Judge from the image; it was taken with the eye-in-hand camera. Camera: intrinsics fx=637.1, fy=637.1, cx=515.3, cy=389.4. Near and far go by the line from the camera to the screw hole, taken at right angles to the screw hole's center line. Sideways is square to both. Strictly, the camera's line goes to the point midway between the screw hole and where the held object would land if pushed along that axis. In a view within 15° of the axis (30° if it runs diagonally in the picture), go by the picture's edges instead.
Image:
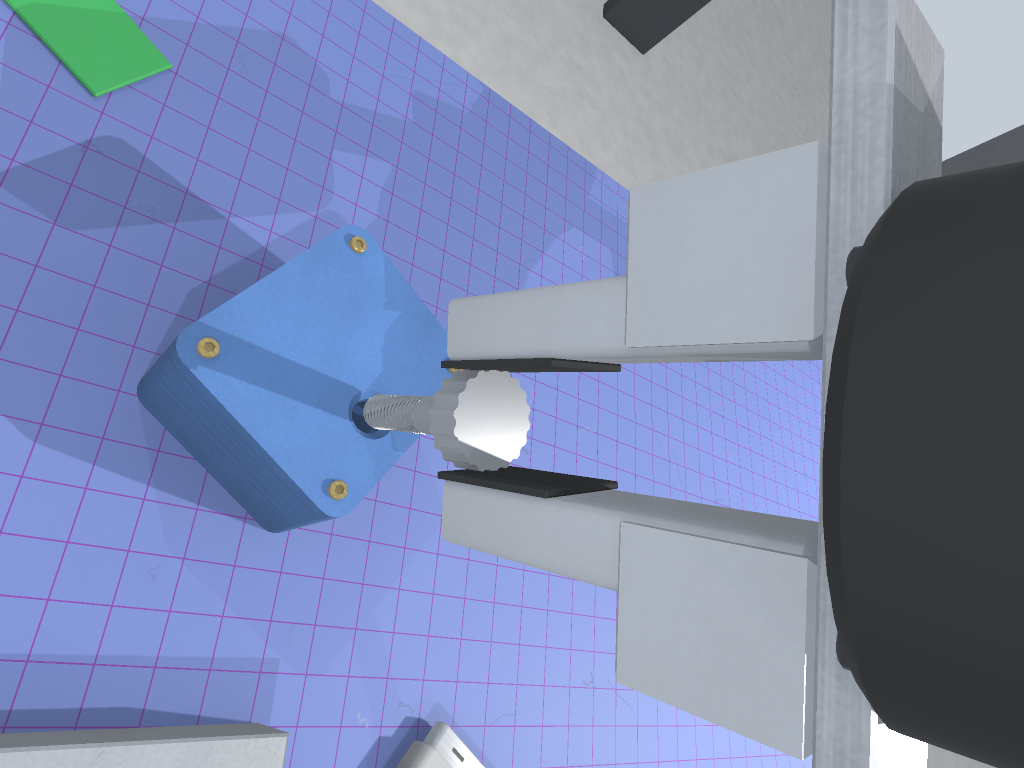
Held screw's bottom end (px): [377, 411]
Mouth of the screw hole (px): [371, 414]
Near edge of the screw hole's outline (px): [357, 421]
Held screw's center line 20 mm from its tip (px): [431, 415]
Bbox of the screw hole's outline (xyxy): [355, 397, 387, 431]
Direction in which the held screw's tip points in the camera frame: [-0.70, -0.02, 0.71]
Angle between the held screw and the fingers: 0°
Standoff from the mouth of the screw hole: 3 mm
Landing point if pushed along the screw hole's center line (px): [372, 414]
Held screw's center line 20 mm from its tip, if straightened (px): [426, 388]

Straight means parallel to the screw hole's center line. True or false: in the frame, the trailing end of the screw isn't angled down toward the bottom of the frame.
False
